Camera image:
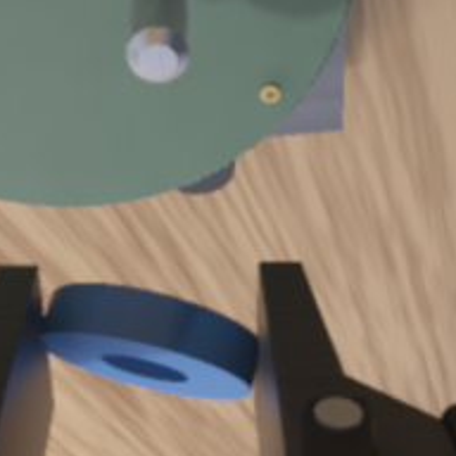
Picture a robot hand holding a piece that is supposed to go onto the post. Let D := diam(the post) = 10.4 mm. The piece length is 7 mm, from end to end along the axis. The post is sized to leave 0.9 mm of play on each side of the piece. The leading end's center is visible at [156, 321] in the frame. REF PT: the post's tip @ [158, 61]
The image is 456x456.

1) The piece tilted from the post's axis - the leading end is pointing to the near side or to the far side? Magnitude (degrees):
28° to the near side

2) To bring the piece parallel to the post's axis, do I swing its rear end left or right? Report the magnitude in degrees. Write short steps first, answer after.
Leading end at [156, 321]
10 mm back along its center line: [138, 391]
If it were straight, that would be at [155, 378]
The difference has a component of 17.0 px left
At about 7.62 px/mm, that's 17.0 / 7.62 = 2.2 mm
Its rear end leans asin(2.2 / 10) = 13° that way, so its leading end points right
So: 13° right

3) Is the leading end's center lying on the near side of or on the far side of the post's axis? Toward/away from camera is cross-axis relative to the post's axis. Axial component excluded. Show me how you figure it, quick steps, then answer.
Leading end at [156, 321], post at [158, 61]
Gap along the axis ≈ 48.6 mm
Pushed straight on, it lands at [160, 115]
Its miss has a component of 53.8 px to the far side
Scale that way ≈ 5.11 px/mm
Offset = 53.8 / 5.11 = 10.5 mm
So: far side

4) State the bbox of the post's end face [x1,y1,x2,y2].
[138, 44, 177, 78]

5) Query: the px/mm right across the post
6.1

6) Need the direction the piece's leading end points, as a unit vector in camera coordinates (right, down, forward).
[0.23, -0.94, 0.26]
